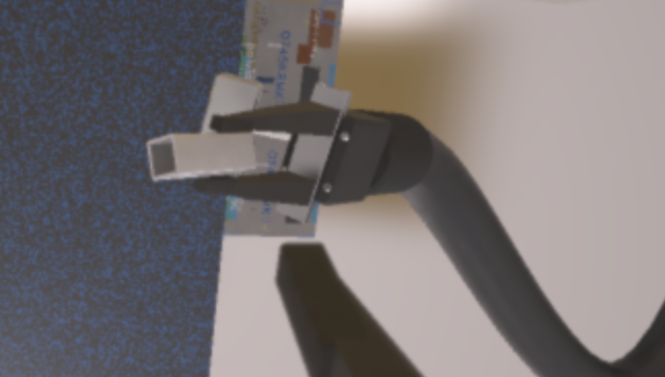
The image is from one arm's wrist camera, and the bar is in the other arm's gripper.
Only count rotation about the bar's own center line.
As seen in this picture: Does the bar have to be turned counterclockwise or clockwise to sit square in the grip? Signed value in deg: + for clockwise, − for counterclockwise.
+29

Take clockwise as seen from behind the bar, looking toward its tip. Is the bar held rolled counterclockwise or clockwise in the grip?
clockwise

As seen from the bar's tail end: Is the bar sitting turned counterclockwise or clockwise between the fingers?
clockwise

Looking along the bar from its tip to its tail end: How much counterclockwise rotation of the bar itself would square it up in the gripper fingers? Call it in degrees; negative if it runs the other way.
-29
